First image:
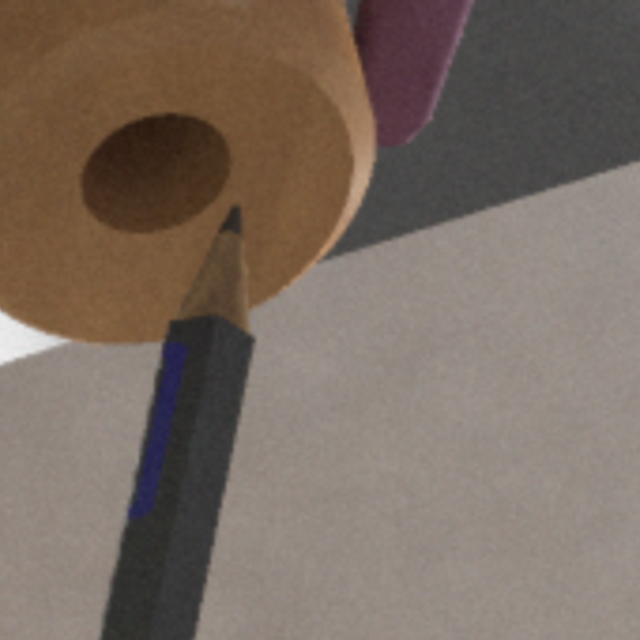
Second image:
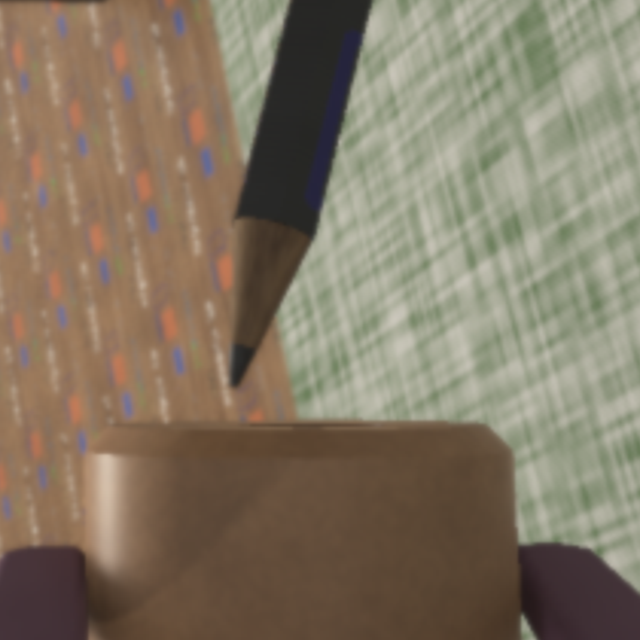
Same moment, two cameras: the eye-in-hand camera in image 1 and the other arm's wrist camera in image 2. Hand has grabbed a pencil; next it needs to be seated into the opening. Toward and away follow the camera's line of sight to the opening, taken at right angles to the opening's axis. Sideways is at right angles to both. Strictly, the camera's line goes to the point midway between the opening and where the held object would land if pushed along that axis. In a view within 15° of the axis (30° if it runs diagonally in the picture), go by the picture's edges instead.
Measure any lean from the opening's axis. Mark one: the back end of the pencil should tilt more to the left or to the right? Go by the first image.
right
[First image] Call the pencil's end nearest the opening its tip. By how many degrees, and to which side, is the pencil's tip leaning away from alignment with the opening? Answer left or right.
18.3 degrees, right
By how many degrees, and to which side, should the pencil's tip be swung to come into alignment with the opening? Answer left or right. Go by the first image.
18.3 degrees, left
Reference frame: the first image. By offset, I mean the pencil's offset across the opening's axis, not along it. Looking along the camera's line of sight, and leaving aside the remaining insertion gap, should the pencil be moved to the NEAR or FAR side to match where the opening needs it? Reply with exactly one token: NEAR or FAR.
NEAR
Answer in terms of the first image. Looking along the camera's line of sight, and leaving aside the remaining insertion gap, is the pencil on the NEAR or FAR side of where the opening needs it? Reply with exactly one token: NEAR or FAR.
FAR
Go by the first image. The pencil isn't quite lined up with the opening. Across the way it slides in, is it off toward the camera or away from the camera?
away
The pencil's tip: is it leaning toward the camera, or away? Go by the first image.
toward
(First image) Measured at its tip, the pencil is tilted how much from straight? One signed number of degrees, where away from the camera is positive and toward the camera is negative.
-3.5°
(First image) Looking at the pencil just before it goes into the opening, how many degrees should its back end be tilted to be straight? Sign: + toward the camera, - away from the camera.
+3.5°
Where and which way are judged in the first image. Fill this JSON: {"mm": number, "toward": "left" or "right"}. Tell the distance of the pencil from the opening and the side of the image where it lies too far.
{"mm": 5.2, "toward": "right"}
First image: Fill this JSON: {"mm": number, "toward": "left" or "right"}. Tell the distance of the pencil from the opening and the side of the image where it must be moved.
{"mm": 5.2, "toward": "left"}
